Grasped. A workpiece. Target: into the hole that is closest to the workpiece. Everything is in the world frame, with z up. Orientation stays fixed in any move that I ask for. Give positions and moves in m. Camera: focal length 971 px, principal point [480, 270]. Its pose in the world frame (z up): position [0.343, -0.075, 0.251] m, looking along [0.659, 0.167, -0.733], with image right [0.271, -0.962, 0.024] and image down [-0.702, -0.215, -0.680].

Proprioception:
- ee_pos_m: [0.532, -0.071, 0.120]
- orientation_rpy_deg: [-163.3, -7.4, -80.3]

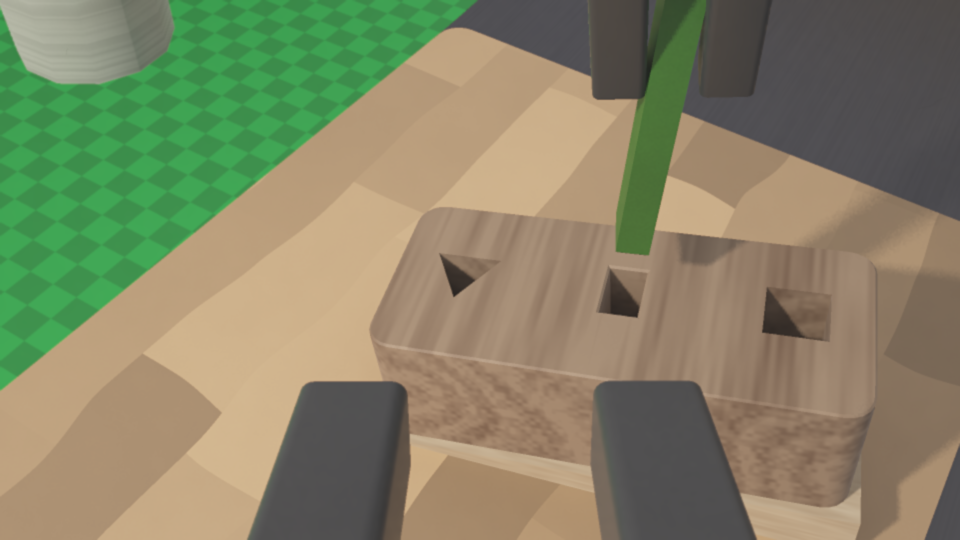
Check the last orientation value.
[-163.3, -7.4, -80.3]
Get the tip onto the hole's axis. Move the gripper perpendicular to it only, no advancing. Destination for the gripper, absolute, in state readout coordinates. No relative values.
[0.532, -0.069, 0.120]
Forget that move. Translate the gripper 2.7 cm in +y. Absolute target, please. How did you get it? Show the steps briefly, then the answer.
Now at [0.532, -0.071, 0.120]
Move by [0.000, 0.027, 0.000]
x: 0.532 + 0.000 = 0.532
y: -0.071 + 0.027 = -0.044
z: 0.120 + 0.000 = 0.120
Answer: [0.532, -0.044, 0.120]
